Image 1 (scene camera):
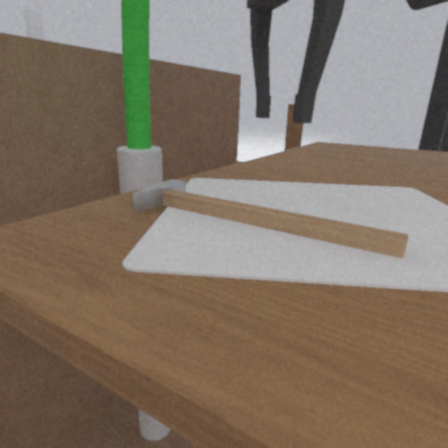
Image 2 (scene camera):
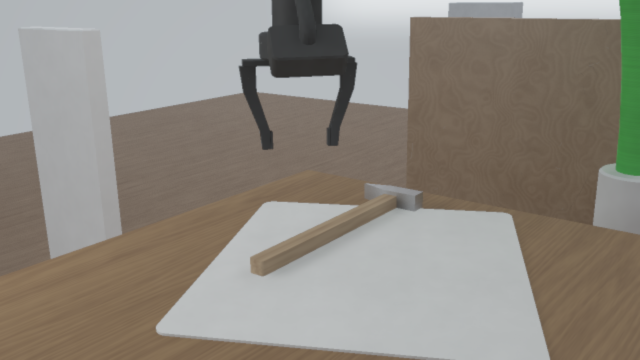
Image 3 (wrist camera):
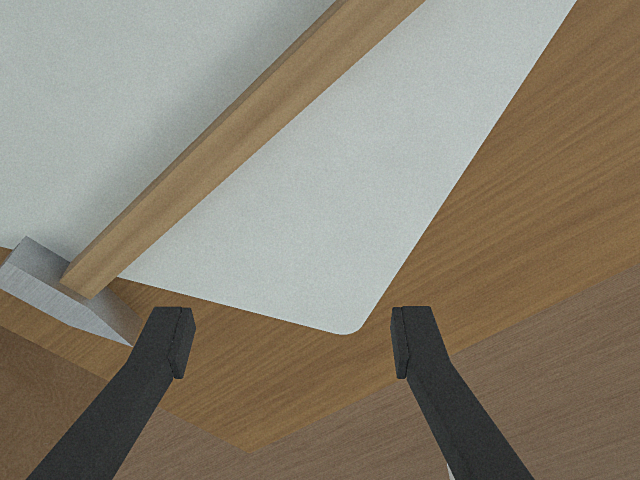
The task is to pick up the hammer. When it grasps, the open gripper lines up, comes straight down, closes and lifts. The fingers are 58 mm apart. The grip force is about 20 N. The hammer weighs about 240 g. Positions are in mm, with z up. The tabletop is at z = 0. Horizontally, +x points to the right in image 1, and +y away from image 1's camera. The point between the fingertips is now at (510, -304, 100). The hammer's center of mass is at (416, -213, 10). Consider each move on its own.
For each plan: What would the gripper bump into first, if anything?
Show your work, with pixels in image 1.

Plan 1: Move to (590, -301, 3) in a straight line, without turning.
Path of the gripper's tip: (279, 120) to (358, 234)
Height above the table: 100 mm to 3 mm
After 110 mm, a finger hits the hammer at (373, 234).
Answer: The hammer

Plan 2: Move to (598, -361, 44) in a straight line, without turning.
Path of the gripper's tip: (279, 120) to (413, 212)
Height above the table: 100 mm to 44 mm
Nothing is in the way.
Answer: Nothing

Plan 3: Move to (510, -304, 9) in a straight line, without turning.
Path of the gripper's tip: (279, 120) to (271, 228)
Height above the table: 100 mm to 9 mm
After 85 mm, a finger hits the hammer at (257, 211).
Answer: The hammer

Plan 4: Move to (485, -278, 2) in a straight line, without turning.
Path of the gripper's tip: (279, 120) to (241, 224)
Height above the table: 100 mm to 2 mm
After 91 mm, a finger hits the hammer at (239, 203).
Answer: The hammer
